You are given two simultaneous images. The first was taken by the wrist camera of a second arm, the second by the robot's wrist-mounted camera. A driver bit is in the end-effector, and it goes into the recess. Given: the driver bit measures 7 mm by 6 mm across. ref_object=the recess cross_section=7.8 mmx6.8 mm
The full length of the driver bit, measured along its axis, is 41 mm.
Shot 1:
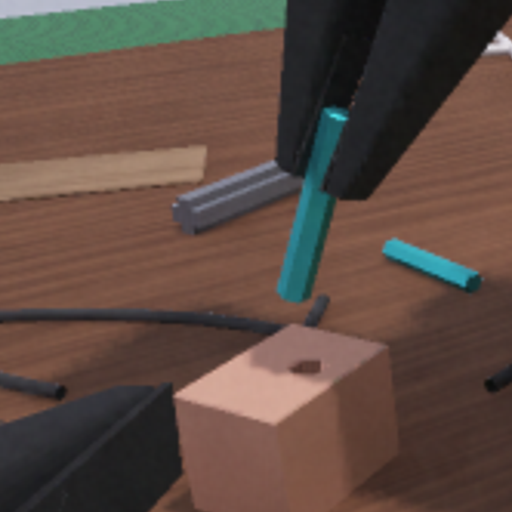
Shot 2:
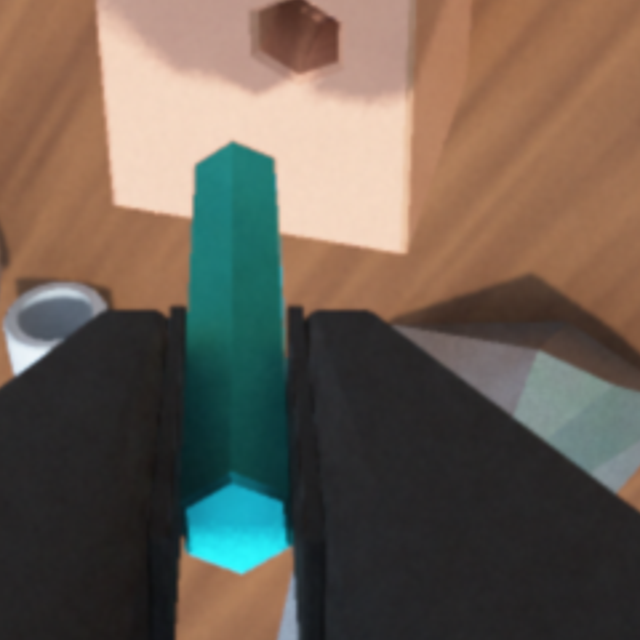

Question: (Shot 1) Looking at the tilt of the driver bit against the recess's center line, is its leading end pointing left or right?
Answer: left

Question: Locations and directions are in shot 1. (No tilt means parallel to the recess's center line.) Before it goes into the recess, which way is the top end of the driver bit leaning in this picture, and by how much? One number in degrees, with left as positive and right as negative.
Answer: -20°

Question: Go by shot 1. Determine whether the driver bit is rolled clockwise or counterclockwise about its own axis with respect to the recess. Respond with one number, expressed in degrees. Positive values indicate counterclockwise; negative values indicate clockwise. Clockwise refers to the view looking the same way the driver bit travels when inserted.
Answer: 5

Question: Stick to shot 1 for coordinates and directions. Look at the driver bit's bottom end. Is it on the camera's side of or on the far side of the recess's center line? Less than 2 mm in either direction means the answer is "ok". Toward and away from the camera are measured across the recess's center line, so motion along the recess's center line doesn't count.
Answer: ok

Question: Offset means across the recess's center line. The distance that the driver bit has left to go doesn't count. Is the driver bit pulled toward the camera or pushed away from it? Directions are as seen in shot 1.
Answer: pulled
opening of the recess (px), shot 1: [307, 366]
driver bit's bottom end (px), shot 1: [292, 296]
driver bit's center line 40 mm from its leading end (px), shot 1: [339, 118]
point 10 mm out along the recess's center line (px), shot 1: [301, 324]
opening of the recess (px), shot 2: [296, 40]
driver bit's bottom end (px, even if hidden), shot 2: [236, 178]
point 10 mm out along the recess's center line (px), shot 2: [263, 111]
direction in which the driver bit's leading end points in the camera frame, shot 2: [0.00, -0.45, 0.89]
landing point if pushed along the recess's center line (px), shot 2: [296, 53]
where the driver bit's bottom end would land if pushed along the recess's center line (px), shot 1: [303, 368]
